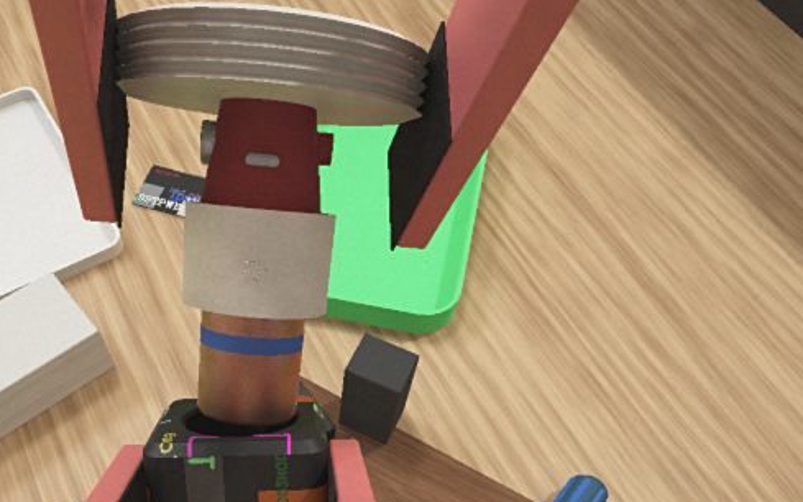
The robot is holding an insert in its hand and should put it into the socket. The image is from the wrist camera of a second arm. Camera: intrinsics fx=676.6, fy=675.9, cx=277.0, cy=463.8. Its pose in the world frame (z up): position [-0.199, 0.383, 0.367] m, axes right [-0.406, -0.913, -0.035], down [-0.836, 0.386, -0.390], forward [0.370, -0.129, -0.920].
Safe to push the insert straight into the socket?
Not yet. Tilt the insert's back end 7° left, pivoting on its tip. Move the insert 1.4 mm left. Then guide it straight in.
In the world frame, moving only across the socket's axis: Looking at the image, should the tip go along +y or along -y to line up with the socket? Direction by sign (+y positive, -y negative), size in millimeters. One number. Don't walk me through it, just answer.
1.4
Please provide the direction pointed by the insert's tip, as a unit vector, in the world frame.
[-0.60, 0.39, -0.70]
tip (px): (246, 410)
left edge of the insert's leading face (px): (199, 407)
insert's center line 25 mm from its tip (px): (255, 294)
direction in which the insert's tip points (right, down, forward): [-0.09, 0.93, 0.37]
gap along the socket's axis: 1.4 mm
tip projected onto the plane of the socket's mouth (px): (246, 416)
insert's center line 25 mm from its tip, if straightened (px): (240, 293)
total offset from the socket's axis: 1.4 mm
